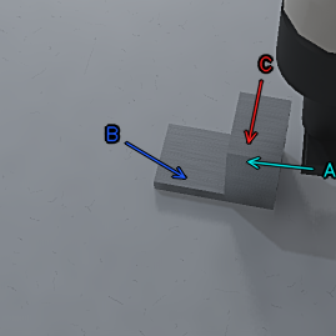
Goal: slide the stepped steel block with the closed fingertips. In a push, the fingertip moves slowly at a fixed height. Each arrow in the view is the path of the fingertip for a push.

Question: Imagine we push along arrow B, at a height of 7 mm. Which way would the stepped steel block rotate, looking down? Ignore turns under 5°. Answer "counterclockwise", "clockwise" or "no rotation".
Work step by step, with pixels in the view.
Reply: The push goes from [126, 143] to [184, 177].
In the view, it goes mostly right.
The center of mass is at [245, 153]. Projected to the push's height, it's at [244, 168].
The push's line passes below the center of mass.
Pushing right, below the center of mass, turns it counterclockwise.
Answer: counterclockwise
